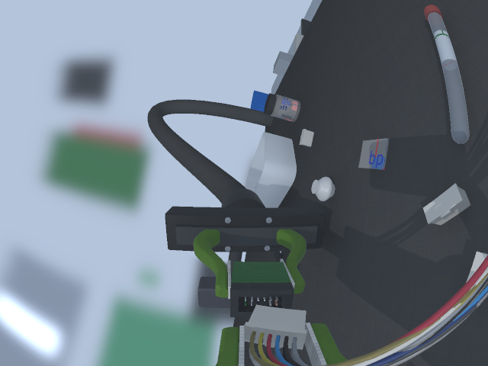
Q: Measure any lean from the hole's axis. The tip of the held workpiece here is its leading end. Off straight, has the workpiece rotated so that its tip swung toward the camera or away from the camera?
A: Away from the camera

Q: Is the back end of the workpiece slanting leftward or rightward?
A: It slants leftward.

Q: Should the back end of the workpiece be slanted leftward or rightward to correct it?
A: It should be slanted rightward.

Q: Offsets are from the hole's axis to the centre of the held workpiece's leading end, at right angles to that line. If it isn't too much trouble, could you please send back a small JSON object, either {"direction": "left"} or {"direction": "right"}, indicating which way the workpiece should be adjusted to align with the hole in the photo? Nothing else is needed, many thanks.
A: {"direction": "left"}

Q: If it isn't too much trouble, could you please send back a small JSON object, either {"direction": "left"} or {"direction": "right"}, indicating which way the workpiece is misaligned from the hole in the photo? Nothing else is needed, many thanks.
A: {"direction": "right"}

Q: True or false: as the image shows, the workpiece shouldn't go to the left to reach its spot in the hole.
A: False
